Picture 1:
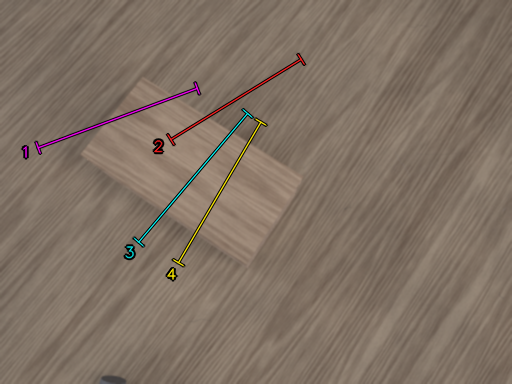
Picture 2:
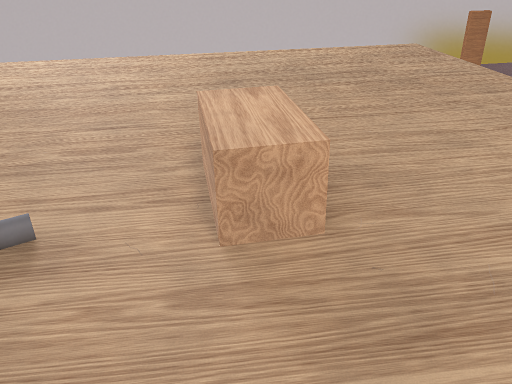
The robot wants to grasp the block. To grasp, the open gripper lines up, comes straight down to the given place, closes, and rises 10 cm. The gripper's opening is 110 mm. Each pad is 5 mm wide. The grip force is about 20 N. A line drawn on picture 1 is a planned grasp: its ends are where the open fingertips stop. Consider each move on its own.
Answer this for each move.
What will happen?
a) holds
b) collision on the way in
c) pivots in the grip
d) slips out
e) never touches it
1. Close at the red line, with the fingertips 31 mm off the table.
b
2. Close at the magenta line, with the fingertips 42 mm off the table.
d
